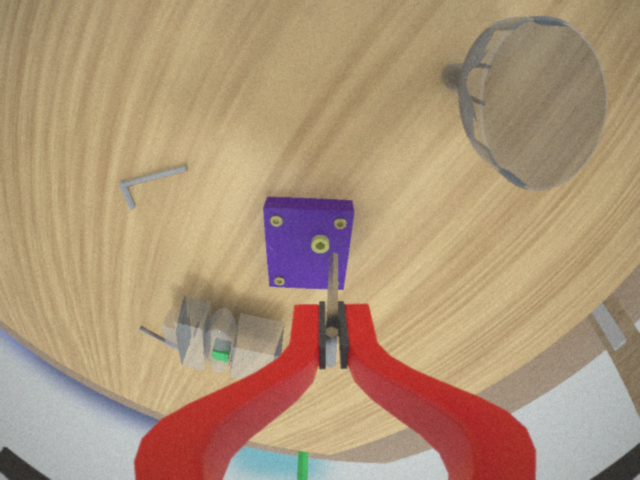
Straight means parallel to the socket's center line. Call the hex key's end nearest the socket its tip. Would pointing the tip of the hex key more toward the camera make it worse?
No

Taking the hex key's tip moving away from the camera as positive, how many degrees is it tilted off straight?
4°

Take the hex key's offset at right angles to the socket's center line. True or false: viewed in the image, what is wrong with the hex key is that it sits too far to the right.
True

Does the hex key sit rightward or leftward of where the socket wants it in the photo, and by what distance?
Rightward, 5.3 mm

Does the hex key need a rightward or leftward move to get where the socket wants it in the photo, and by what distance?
Leftward, 5.3 mm

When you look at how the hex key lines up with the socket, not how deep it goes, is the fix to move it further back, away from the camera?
Yes

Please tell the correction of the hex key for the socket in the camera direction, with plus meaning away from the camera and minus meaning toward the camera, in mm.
+4.6 mm

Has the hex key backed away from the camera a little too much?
No

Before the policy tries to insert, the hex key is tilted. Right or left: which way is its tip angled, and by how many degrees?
Right, 2 degrees

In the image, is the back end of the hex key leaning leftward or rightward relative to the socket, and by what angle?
Leftward, 2°
